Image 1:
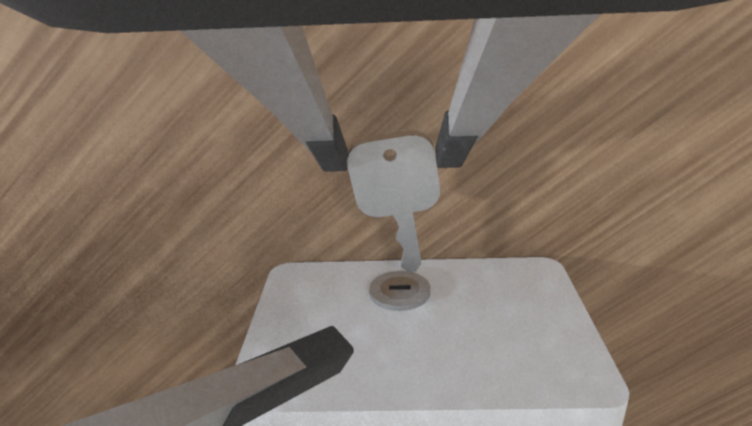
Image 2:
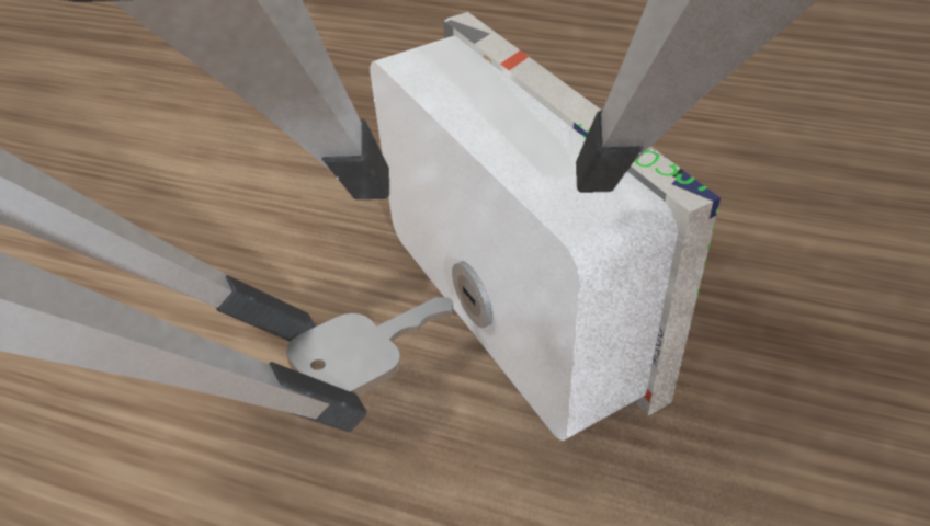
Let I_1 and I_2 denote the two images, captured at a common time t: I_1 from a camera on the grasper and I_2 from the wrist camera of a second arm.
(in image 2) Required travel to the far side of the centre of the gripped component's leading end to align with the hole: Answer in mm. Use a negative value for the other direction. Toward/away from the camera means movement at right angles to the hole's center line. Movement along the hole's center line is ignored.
-6.3
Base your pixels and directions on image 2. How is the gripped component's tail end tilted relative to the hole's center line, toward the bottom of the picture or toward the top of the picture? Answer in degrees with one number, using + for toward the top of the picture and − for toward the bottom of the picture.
-2
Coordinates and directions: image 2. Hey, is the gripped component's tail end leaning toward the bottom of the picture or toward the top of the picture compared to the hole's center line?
down
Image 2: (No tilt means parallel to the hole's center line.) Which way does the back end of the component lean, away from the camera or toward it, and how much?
Toward the camera, 10 degrees.
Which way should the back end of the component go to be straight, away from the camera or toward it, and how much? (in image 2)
Away from the camera, 10 degrees.
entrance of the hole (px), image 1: (399, 287)
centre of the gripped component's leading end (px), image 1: (412, 270)
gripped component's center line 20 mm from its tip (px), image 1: (402, 221)
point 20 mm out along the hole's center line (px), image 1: (398, 234)
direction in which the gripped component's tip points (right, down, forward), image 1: [0.18, 0.82, 0.54]
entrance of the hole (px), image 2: (469, 295)
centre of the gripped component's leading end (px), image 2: (451, 302)
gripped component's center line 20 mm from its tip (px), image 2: (395, 330)
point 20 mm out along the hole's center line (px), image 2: (407, 323)
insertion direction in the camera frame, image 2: [0.86, -0.38, 0.33]
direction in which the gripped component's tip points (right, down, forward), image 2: [0.78, -0.37, 0.50]
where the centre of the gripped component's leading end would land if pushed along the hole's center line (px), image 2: (462, 297)
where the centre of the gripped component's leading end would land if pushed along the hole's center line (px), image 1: (412, 279)
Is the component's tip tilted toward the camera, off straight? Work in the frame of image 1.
No.
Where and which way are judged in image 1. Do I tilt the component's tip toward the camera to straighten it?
Yes.
